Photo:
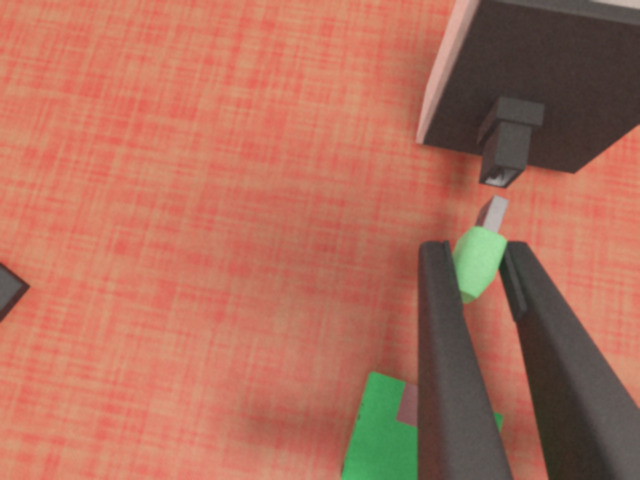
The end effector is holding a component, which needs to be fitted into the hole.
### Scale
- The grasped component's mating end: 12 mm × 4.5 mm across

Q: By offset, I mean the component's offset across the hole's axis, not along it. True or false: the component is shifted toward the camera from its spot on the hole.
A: False
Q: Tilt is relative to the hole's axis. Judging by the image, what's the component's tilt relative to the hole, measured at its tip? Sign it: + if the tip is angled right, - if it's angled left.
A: 10°
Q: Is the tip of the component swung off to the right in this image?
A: Yes.
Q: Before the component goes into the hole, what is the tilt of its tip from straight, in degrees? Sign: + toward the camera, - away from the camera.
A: -7°
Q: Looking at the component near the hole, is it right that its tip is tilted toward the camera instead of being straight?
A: No
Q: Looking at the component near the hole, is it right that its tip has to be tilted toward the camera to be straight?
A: Yes
